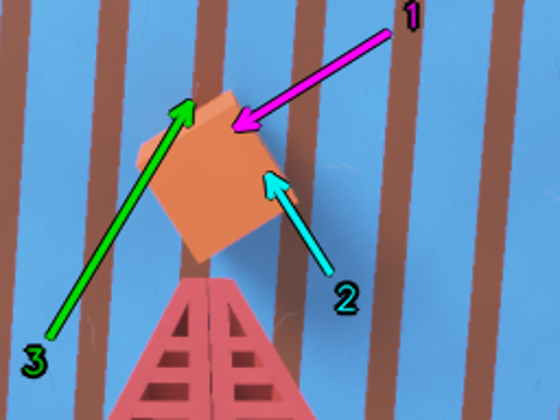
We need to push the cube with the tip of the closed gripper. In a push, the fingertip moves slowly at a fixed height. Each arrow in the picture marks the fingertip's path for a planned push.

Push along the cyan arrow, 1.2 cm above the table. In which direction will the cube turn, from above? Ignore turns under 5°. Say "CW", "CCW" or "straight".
CCW
